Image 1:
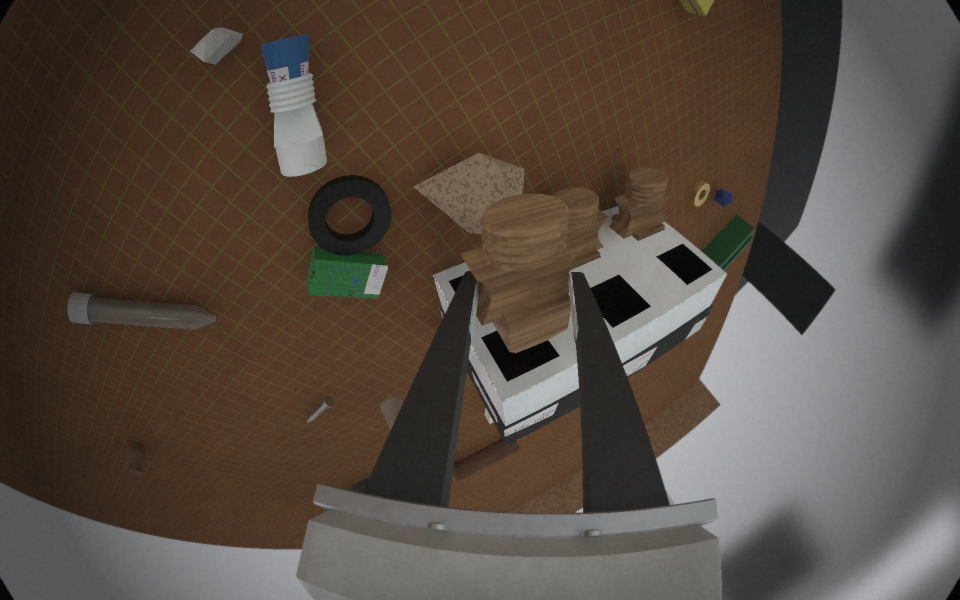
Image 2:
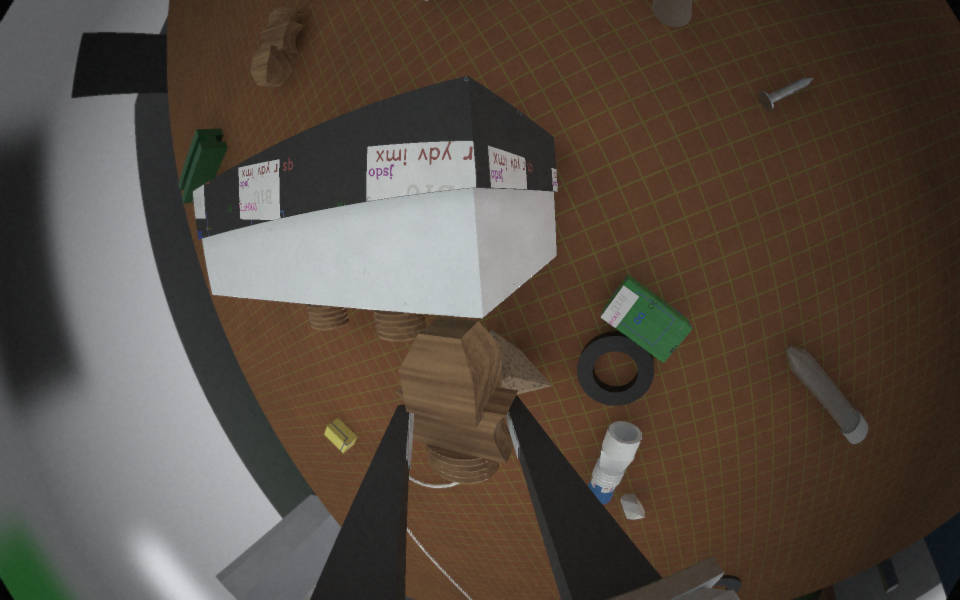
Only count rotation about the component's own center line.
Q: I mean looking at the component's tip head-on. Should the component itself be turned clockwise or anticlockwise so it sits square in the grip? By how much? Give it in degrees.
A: 28 degrees anticlockwise

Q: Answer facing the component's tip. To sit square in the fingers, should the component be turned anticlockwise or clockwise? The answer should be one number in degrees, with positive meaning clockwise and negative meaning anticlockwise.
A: -28

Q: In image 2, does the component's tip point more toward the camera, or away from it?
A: toward

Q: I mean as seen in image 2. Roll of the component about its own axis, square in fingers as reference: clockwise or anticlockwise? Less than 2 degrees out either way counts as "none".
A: clockwise
